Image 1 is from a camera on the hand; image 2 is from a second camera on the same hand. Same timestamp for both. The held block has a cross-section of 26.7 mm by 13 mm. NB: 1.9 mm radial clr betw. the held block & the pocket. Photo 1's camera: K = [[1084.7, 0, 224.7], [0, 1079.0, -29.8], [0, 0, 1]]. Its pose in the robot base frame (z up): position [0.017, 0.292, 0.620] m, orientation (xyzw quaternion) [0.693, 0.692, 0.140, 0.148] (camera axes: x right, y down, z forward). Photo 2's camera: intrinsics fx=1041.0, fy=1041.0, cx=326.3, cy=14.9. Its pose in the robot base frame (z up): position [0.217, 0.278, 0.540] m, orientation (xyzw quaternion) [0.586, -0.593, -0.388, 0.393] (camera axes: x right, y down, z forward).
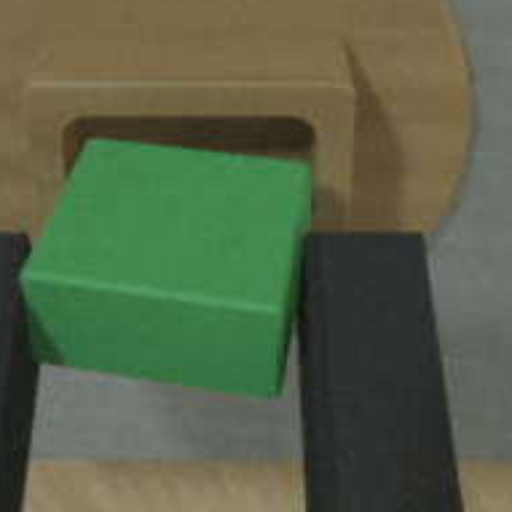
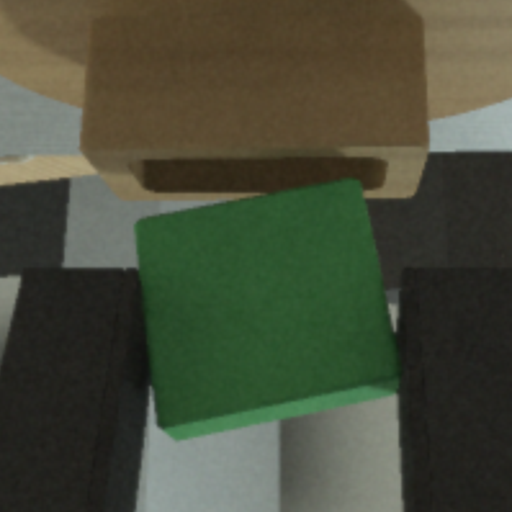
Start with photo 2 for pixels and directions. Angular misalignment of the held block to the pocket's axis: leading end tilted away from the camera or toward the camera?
Away
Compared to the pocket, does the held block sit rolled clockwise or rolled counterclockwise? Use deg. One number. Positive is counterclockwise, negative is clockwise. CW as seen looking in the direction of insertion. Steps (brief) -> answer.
Across its leading end, its midline runs from x=145, y=233 to x=354, y=192
Matched to the pocket, that would run from x=145, y=233 to x=354, y=192
So it's rolled about 0°
Answer: 0
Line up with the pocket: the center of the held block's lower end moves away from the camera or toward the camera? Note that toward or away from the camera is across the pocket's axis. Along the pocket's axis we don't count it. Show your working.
Photo 2: leading end at x=250, y=212, pocket at x=260, y=176
Photo 1: leading end at x=198, y=191, pocket at x=190, y=175
Let g be the gap along the axis, d the offset away from photo 2's camera, and s the offset to the right in photo 2
s ≈ -1.1 mm
In photo 2 it looks 4.4 mm out along the axis: 0.97 g + 0.25 d = 4.4
In photo 1 it looks 1.8 mm out along the axis: 0.56 g - 0.83 d = 1.8
Solving: g = 4.3 mm, d = 0.8 mm
Answer: Toward
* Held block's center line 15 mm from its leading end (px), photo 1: x=168, y=282
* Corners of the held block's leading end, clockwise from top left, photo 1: x=91, y=138, x=308, y=163, x=305, y=243, x=97, y=216
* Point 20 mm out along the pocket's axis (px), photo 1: x=182, y=284
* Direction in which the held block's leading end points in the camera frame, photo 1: [0.19, -0.47, 0.86]
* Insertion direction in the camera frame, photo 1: [0.01, -0.40, 0.92]
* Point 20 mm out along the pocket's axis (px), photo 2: x=258, y=348
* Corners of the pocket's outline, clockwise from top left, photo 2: x=122, y=159, x=390, y=156, x=383, y=191, x=146, y=193
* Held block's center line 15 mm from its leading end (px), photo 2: x=272, y=338
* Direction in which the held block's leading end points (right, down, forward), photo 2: [-0.19, -0.87, 0.46]
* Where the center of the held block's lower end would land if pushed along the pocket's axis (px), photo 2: x=251, y=177
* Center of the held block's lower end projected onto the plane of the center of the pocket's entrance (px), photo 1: x=199, y=170
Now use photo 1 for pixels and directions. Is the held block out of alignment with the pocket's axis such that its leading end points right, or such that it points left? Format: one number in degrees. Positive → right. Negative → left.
10
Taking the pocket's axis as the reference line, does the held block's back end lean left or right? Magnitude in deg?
10° left
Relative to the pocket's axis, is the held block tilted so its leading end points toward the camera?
Yes
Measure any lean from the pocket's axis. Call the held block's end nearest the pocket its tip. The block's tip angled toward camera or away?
toward
